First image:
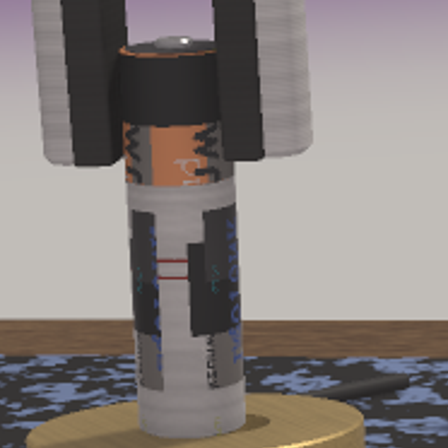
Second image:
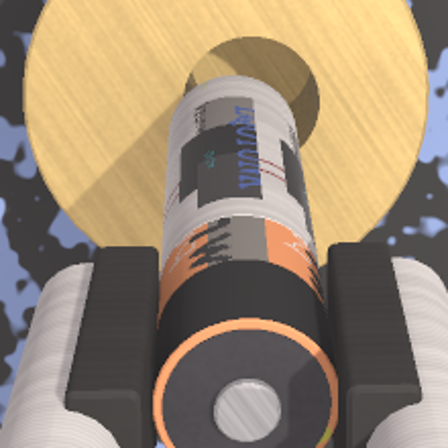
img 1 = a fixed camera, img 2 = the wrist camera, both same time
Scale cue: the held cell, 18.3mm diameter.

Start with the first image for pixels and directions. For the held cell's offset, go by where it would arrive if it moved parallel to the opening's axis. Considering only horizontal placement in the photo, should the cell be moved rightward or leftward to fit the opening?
It should be moved rightward.
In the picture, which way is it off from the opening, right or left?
left
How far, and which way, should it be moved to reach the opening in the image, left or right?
4 mm right
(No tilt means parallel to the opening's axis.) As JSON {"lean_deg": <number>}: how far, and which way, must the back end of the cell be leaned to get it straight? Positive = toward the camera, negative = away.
{"lean_deg": -5.2}
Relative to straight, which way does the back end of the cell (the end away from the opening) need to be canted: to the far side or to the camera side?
Far side
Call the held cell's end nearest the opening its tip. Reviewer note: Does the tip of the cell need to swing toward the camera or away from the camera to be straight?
The tip needs to swing 5.2° toward the camera.
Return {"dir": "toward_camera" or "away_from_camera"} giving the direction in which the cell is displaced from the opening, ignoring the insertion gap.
{"dir": "toward_camera"}
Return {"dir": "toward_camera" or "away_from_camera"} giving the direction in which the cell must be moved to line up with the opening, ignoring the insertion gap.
{"dir": "away_from_camera"}
